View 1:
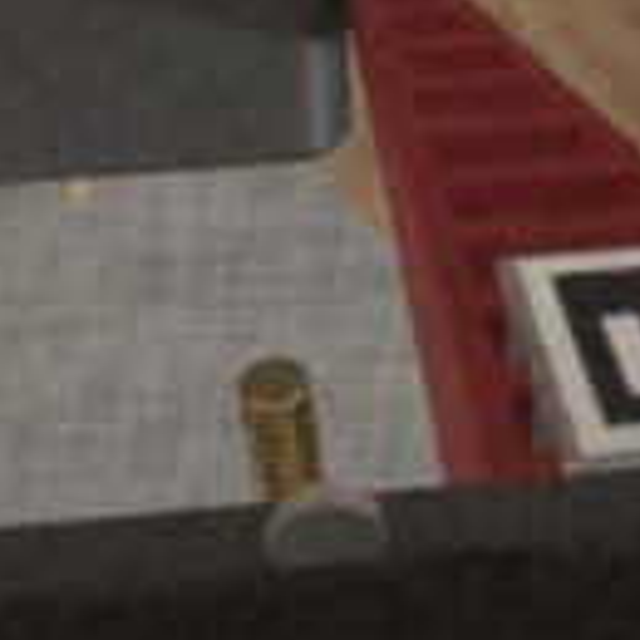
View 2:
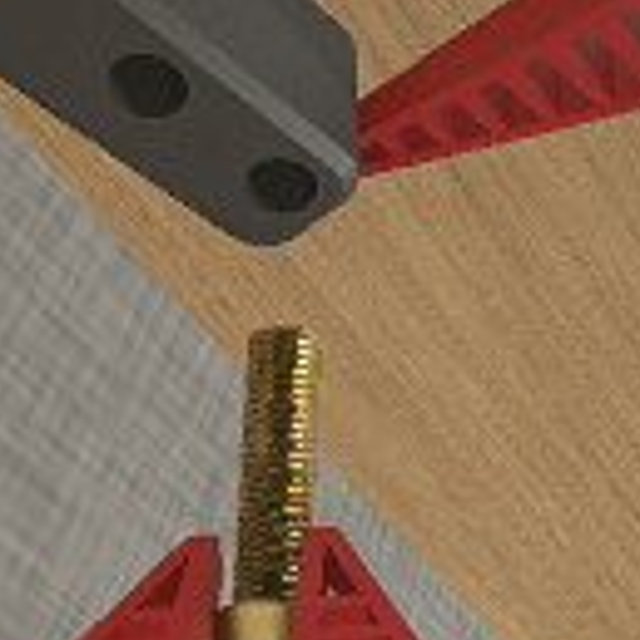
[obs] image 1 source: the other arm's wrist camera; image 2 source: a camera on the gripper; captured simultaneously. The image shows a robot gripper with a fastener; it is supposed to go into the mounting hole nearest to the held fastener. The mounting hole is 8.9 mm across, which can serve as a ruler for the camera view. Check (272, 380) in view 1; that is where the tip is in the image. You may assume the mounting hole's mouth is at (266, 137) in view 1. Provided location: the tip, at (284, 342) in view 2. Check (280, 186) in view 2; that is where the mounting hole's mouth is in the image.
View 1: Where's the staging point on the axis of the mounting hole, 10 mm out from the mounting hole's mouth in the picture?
(271, 226)

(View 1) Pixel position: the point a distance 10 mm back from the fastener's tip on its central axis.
(283, 452)

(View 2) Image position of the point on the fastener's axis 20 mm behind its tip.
(275, 503)

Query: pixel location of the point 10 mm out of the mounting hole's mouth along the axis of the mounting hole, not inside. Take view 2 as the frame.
(279, 246)

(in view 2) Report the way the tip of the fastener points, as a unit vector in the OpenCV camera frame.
[-0.01, -0.92, 0.40]

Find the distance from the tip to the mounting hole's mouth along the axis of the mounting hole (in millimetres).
26.8

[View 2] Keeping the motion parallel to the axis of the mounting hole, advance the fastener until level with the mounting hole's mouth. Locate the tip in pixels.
(287, 172)

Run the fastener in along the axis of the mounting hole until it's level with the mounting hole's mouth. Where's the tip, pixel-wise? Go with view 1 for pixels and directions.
(258, 147)

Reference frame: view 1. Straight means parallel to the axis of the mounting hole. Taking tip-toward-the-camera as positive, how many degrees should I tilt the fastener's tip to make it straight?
-6.9 degrees

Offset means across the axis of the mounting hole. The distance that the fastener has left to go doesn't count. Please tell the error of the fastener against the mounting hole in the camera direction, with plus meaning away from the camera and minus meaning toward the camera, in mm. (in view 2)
-2.3 mm

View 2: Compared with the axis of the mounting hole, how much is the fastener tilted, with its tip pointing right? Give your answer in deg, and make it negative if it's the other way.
+1.5

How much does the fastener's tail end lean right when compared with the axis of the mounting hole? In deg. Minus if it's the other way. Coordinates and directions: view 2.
-1.5

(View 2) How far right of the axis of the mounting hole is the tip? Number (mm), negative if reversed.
+0.8
